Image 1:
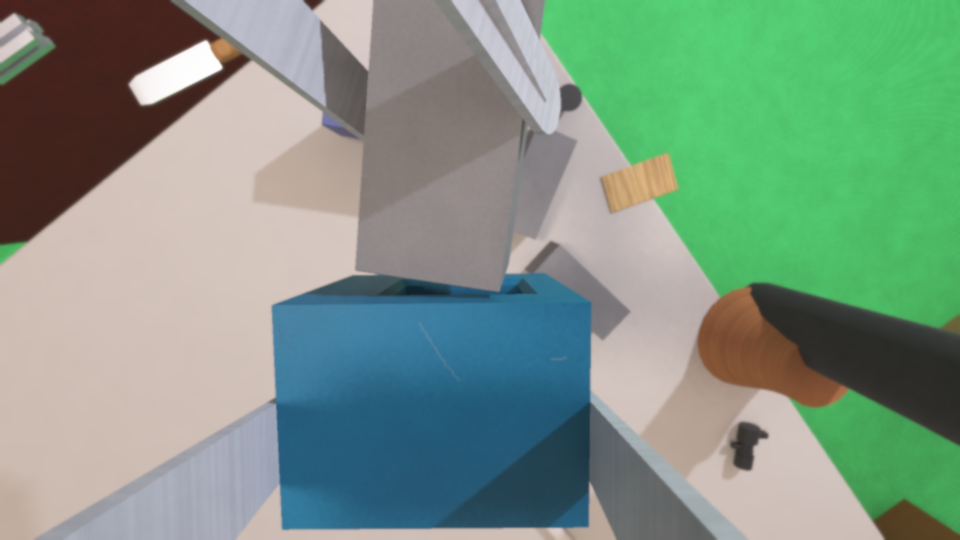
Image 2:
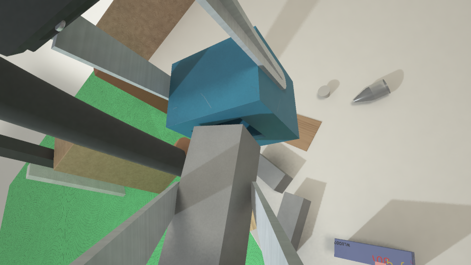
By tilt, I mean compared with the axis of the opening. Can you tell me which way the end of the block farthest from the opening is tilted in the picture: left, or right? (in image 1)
Right
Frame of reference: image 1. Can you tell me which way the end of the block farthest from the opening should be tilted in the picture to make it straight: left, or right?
Left
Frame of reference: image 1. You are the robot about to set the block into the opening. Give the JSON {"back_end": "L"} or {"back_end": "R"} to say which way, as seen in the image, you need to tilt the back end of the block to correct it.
{"back_end": "L"}
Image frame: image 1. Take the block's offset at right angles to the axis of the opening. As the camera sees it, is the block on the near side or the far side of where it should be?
the near side
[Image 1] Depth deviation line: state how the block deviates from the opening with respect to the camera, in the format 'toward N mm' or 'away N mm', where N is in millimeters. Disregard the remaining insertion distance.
toward 9 mm
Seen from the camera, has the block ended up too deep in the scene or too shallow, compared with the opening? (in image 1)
Too shallow
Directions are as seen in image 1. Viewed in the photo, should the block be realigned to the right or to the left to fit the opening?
Right
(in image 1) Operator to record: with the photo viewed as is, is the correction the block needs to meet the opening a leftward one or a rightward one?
Rightward
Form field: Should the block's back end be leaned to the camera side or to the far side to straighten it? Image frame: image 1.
The back end should be leaned 8.0° to the far side.
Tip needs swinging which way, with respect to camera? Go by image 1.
Toward the camera.
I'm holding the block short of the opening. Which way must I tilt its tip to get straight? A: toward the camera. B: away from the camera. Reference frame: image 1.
A
